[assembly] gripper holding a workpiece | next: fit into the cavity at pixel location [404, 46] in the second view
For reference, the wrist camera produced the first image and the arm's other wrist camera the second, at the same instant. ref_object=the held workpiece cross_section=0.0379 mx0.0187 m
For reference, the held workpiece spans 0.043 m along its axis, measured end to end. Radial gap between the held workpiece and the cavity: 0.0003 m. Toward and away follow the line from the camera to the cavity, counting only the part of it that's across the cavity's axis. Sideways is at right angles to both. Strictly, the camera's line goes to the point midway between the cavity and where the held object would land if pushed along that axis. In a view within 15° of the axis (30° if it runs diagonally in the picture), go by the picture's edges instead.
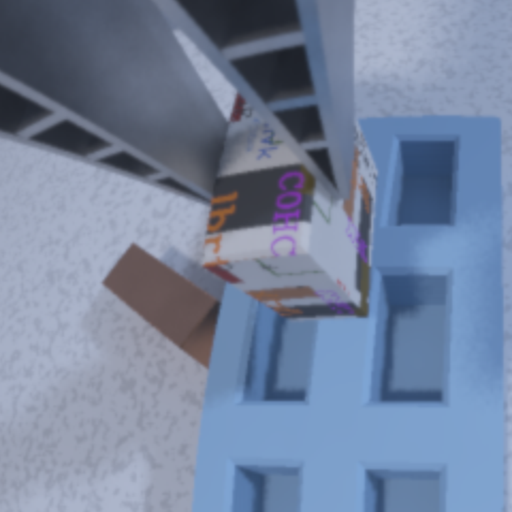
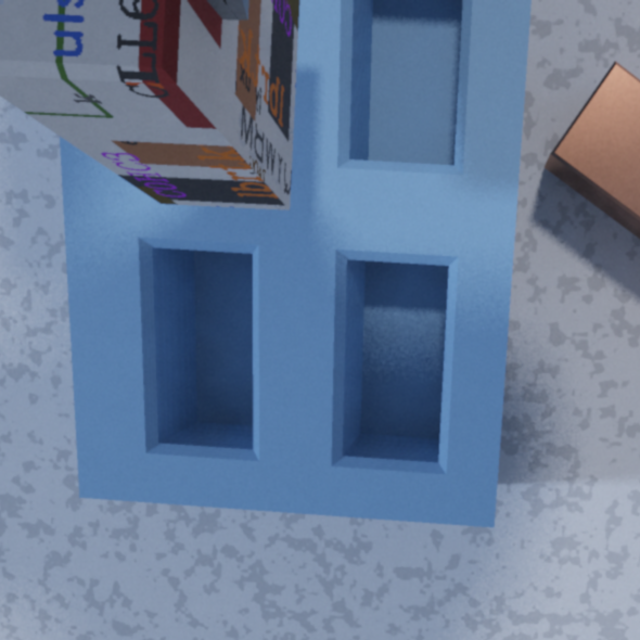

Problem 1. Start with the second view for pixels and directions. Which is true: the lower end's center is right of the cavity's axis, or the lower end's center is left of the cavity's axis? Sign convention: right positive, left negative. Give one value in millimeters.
-21.9

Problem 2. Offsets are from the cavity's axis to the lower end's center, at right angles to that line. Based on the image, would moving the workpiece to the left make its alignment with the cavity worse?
Yes

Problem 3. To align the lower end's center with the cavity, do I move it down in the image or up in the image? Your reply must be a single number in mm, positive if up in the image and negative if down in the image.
10.8

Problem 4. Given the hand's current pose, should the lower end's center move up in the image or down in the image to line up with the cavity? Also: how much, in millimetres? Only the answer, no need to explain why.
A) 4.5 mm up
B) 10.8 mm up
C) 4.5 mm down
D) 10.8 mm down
B

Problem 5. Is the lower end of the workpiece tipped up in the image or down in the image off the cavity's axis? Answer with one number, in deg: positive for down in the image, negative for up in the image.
12

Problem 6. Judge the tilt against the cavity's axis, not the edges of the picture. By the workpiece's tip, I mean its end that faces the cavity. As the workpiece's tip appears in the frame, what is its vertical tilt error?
Tip tilted down

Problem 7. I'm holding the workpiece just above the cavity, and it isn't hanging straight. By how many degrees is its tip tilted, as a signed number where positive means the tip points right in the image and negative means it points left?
-2°

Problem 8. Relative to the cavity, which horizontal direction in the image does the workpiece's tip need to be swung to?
Right
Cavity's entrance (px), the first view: (279, 333)
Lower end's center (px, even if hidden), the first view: (335, 244)
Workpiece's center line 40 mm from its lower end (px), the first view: (271, 159)
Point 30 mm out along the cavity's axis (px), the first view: (237, 282)
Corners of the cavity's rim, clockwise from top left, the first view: (260, 277), (320, 273), (303, 399), (239, 399)
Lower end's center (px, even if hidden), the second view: (233, 79)
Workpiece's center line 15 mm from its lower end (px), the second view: (195, 25)
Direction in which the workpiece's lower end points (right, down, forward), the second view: [0.00, 0.00, 1.00]
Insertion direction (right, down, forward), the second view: [0.04, -0.21, 0.98]
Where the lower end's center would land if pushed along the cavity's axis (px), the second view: (284, 112)
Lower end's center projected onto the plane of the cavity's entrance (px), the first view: (355, 293)
